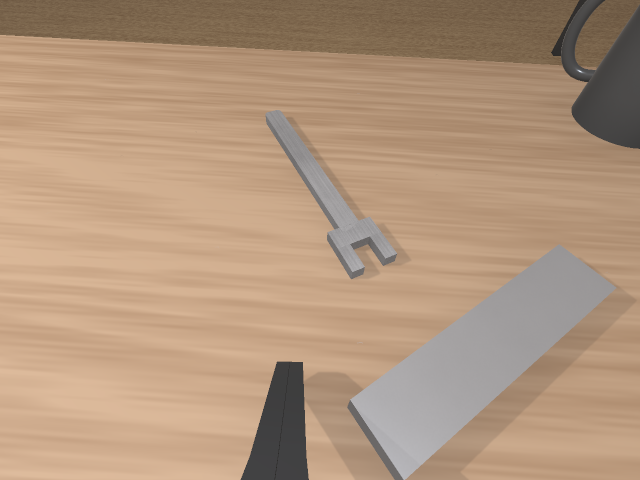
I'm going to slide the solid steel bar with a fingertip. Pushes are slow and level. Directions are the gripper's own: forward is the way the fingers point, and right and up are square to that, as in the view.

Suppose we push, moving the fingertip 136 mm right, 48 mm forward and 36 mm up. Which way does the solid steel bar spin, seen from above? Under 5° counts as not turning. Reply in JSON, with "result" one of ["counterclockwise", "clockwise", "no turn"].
{"result": "no turn"}
